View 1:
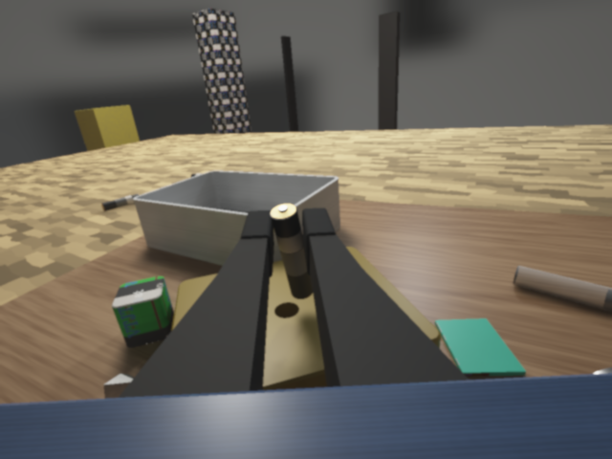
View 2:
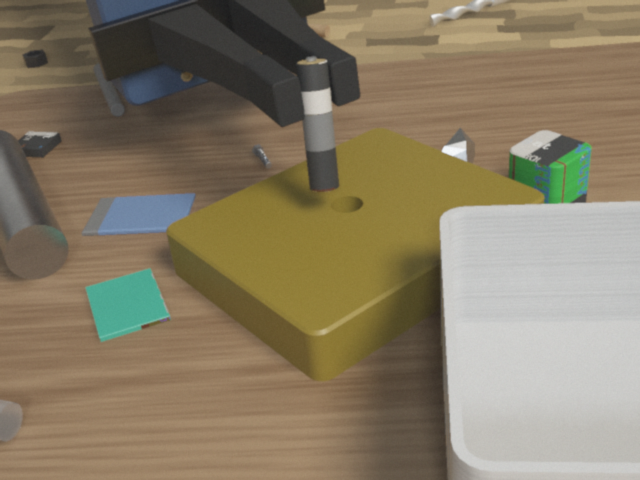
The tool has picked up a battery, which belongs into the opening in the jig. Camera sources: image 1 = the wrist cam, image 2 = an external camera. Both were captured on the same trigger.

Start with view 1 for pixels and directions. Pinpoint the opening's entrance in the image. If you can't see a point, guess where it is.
(286, 309)
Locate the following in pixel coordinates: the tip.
(302, 291)
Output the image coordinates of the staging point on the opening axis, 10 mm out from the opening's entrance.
(284, 292)
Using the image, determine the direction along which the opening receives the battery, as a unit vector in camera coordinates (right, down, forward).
[0.10, 0.92, 0.38]
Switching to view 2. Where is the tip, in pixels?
(324, 188)
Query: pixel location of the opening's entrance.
(347, 204)
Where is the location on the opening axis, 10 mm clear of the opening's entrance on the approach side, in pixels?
(344, 180)
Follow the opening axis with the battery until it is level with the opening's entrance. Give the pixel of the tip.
(327, 211)
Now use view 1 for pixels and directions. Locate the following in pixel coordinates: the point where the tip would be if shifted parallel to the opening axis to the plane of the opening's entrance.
(304, 308)
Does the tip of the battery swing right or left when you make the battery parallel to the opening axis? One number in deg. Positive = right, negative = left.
-6
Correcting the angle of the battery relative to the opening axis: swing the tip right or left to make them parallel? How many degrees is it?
6° left
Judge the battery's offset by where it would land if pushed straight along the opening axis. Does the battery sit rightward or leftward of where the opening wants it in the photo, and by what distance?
Rightward, 8 mm
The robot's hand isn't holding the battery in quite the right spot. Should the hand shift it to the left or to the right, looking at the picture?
It should shift it to the left.
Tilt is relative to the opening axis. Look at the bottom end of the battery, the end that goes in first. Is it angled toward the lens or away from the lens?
away
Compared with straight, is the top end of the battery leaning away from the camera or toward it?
Toward
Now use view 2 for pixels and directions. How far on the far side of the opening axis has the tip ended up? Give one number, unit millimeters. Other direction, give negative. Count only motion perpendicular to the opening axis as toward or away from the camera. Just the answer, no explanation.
-4
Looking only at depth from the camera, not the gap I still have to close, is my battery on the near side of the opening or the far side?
It's on the near side.
